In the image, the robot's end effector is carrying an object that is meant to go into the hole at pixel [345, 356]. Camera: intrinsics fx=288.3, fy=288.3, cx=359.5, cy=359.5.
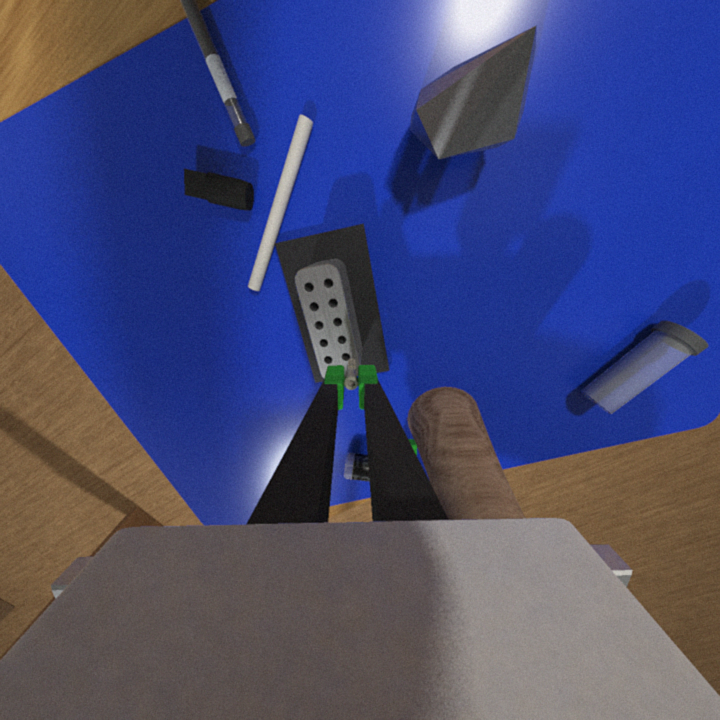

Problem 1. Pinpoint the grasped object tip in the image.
(351, 361)

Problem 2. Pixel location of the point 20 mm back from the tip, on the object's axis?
(351, 371)

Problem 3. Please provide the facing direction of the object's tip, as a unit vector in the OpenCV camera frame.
[-0.02, -0.30, 0.95]

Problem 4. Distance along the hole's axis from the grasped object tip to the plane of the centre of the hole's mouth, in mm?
8 mm

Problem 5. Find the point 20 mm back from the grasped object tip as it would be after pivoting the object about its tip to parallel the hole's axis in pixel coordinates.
(349, 374)

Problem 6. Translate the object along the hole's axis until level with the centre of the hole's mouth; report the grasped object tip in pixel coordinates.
(352, 356)

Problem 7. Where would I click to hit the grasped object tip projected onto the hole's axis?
(344, 361)

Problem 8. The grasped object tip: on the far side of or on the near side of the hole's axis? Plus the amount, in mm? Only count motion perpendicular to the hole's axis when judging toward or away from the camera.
1 mm to the near side

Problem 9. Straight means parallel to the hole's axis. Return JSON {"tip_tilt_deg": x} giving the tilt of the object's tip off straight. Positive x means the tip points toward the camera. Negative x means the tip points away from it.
{"tip_tilt_deg": -6}

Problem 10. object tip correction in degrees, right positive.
3

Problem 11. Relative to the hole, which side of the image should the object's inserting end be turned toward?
Right
